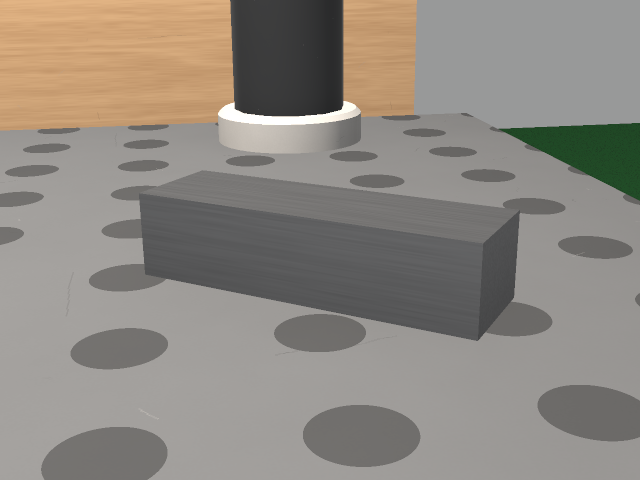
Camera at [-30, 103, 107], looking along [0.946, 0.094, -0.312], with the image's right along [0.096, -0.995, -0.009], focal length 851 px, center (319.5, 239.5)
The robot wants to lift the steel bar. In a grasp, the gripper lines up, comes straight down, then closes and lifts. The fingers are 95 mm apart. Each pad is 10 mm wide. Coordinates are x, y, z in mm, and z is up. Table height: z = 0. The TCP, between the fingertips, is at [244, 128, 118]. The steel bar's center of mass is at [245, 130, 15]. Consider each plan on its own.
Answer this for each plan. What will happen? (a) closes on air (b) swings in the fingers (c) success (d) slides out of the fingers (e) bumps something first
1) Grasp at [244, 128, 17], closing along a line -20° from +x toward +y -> c
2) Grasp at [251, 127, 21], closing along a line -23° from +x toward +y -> c
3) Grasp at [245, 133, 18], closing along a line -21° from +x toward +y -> c
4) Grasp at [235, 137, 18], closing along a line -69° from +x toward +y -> e
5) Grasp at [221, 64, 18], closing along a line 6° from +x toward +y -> d
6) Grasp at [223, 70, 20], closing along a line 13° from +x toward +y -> d
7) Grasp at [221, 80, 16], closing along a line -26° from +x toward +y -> b
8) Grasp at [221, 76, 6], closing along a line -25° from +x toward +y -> b
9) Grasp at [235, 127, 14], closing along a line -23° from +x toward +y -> c
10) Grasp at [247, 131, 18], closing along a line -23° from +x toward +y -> c
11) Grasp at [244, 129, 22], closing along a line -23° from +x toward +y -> c
